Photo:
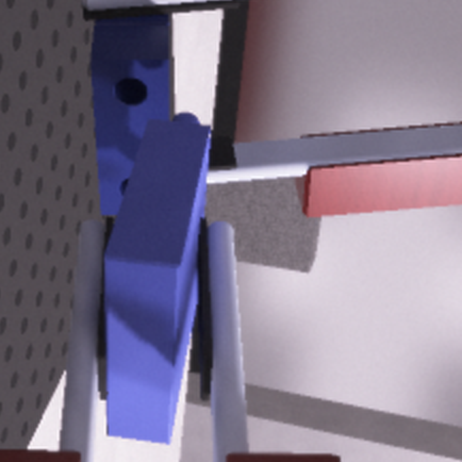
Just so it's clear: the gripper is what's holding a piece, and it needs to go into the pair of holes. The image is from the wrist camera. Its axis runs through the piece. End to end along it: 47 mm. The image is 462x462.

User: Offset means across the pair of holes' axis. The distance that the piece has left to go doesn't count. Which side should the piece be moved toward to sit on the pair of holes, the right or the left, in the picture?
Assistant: left
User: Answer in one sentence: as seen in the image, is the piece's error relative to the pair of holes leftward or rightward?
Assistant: Its error is rightward.
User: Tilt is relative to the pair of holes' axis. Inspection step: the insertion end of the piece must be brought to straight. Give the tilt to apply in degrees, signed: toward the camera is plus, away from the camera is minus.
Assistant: 6°
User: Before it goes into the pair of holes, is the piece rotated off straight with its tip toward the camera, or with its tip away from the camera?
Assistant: It's rotated with its tip away from the camera.
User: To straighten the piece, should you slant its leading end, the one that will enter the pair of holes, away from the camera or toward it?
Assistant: toward
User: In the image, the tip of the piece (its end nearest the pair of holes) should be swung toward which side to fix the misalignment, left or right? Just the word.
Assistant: left
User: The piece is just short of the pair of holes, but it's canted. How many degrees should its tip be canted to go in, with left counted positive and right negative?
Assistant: +9°
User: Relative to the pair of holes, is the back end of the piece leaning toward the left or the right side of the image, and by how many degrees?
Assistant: Toward the left side, 9 degrees
